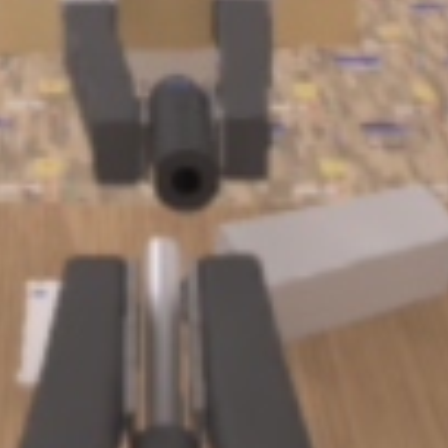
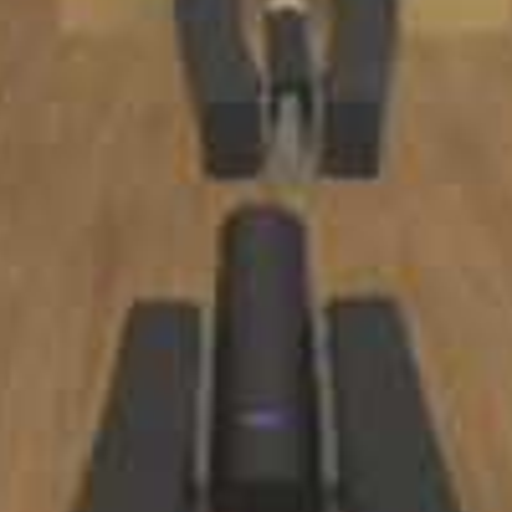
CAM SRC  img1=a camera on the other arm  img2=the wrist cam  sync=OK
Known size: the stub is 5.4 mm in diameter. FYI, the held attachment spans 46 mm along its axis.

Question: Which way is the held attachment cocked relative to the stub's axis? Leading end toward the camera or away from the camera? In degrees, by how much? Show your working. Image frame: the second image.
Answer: If it were straight, the held attachment would be seen about 23° from end-on
It's seen about 42° from end-on
Its tail end leans 42 - 23 = 19° away from the camera, so its leading end points toward the camera
Answer: Toward, 19 degrees
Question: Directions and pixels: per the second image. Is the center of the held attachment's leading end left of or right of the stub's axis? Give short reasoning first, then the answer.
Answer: Leading end at (261, 234), stub at (292, 174)
Gap along the axis ≈ 19.0 mm
Pushed straight on, it lands at (263, 186)
Its miss has a component of 28.5 px left
Scale that way ≈ 6.39 px/mm
Offset = 28.5 / 6.39 = 4.5 mm
Answer: Left
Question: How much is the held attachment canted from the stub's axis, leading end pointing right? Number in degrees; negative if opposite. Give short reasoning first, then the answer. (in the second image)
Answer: Leading end at (261, 234)
30 mm back along its center line: (264, 398)
If it were straight, that would be at (258, 334)
The difference has a component of 5.7 px right
At about 8.37 px/mm, that's 5.7 / 8.37 = 0.7 mm
Its tail end leans asin(0.7 / 30) = 1° that way, so its leading end points left
Answer: -1
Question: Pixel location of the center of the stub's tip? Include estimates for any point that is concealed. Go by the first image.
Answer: (162, 249)
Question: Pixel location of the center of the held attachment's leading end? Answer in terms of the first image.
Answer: (186, 181)
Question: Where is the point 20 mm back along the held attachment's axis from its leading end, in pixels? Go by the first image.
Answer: (181, 142)
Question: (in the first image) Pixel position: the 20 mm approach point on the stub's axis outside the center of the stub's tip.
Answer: (161, 169)
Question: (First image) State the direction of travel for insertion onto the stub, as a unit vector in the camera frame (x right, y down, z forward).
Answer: [0.00, 0.59, -0.81]
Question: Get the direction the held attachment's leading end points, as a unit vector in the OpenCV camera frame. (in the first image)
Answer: [0.02, 0.29, -0.96]
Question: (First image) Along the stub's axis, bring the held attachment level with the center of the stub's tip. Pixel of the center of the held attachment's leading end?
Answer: (190, 258)
